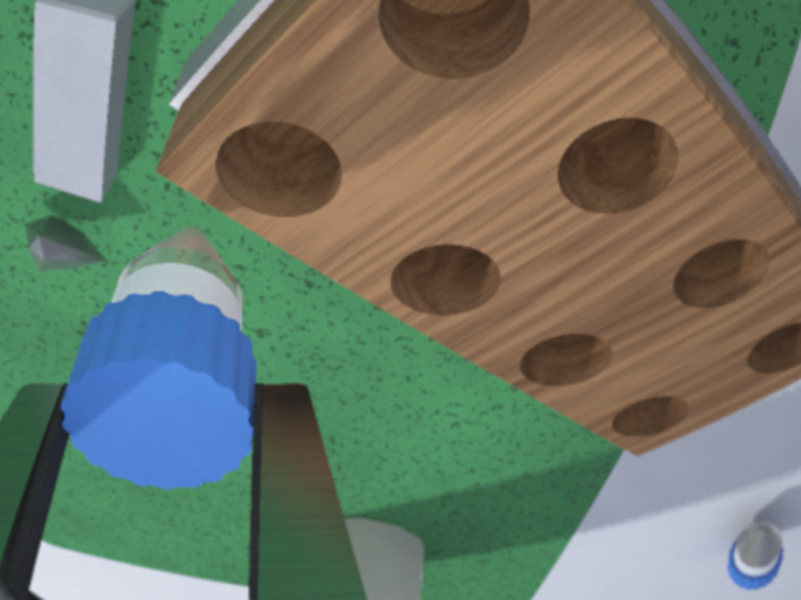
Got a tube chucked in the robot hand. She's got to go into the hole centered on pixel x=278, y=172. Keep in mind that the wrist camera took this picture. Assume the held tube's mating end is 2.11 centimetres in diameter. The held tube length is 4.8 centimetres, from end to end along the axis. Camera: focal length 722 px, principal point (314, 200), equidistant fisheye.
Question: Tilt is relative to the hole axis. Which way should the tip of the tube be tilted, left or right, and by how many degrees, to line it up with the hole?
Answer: Right, 4 degrees
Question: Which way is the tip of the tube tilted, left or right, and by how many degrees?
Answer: Left, 4 degrees
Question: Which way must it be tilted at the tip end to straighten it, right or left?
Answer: right
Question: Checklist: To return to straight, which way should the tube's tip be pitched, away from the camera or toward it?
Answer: The tip should be pitched 15° toward the camera.
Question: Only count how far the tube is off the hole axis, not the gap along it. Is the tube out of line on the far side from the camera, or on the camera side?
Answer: On the far side from the camera, 16.7 mm.
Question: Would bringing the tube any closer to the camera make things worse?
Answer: No
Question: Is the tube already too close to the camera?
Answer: No
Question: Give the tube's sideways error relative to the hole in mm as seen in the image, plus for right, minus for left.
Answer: -12.6 mm
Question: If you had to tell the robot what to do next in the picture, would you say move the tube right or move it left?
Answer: I'd say move it right.
